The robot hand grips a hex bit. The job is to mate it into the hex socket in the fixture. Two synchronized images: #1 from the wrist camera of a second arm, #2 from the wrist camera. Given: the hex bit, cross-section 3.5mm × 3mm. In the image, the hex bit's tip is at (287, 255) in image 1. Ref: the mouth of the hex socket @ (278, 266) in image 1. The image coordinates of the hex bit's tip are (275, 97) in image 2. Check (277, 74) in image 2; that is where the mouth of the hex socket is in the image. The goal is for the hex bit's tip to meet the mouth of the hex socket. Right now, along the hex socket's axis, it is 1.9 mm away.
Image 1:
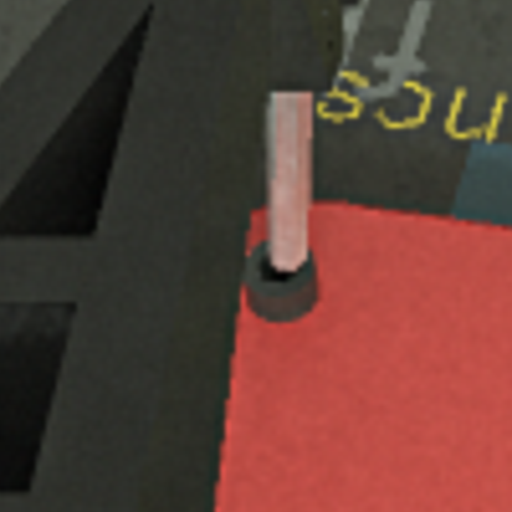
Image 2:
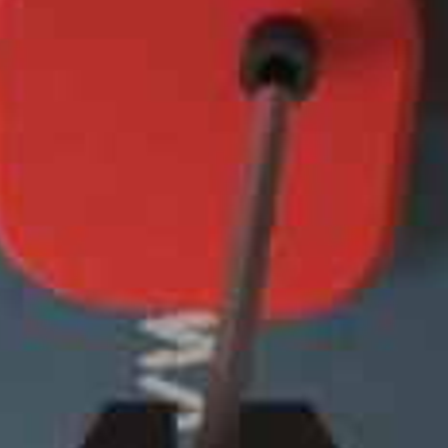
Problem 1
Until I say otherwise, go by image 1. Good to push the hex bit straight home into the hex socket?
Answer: Not yet. Swing the hex bit's back end 6 degrees left and 6 degrees farther from the camera, pivoting on its tip. Turn it 2 degrees clockwise, as seen from its back end. Shift the hex bit 0.9 mm left. Then slide it straight in.
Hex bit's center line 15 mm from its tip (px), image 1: (289, 157)
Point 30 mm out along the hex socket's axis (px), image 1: (237, 41)
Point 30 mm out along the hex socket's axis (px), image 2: (254, 309)
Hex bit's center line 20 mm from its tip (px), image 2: (246, 276)
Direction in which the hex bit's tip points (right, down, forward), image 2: [0.13, -0.78, 0.61]
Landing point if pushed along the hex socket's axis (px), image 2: (276, 85)
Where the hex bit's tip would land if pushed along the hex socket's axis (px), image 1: (289, 268)
